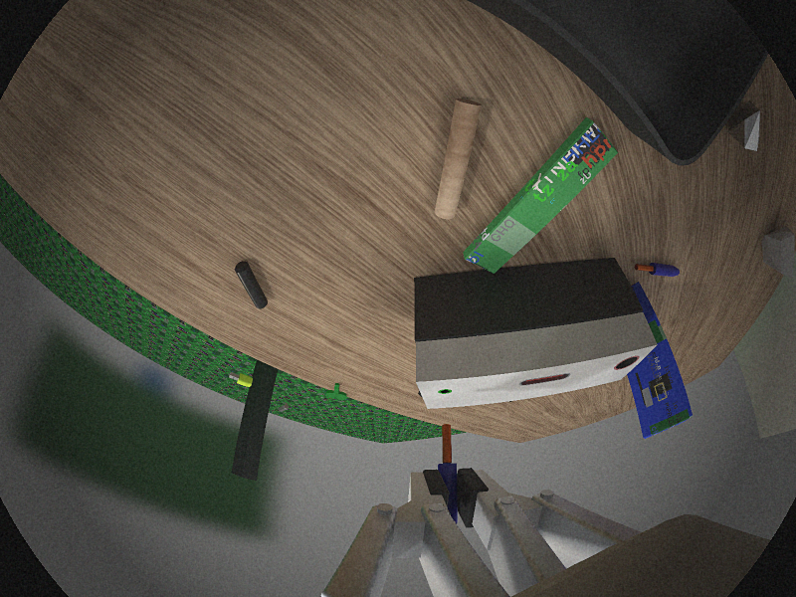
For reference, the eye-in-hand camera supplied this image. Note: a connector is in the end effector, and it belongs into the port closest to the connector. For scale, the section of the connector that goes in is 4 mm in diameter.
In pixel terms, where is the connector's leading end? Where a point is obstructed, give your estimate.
[446, 424]
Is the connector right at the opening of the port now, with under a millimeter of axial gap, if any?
No
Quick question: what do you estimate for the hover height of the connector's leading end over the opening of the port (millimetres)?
15.8 mm
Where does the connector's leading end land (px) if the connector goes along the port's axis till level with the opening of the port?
[445, 391]
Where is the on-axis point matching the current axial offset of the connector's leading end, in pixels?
[446, 424]
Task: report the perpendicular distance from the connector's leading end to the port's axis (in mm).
0.0 mm
